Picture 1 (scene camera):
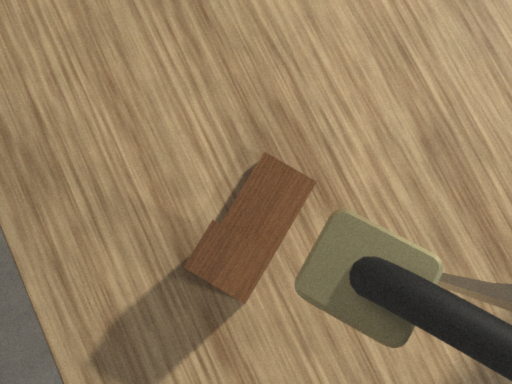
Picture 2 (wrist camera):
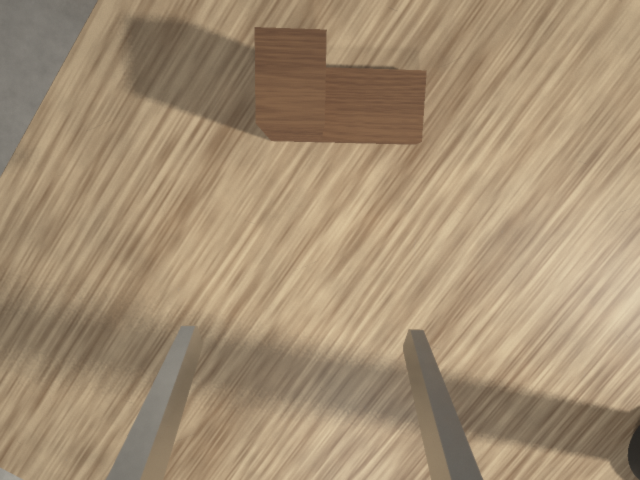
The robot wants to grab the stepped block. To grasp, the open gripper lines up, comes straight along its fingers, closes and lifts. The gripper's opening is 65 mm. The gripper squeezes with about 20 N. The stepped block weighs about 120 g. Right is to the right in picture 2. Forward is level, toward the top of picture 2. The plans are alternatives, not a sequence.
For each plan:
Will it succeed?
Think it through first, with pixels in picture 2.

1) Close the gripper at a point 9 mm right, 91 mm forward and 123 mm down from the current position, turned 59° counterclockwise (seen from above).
Open fingertips: [293, 161] and [348, 72]
Their height above the table: 44 mm
Way in: clear.
The fingers overlap it by 21 mm from their tips.
They meet a corner or a slope.
That's too steep for friction to hold.
Answer: No

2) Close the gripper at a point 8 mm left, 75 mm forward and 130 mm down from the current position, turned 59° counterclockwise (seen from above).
Open fingertips: [270, 184] and [322, 100]
Their height above the table: 38 mm
Way in: a finger hits the stepped block at [324, 95].
Answer: No
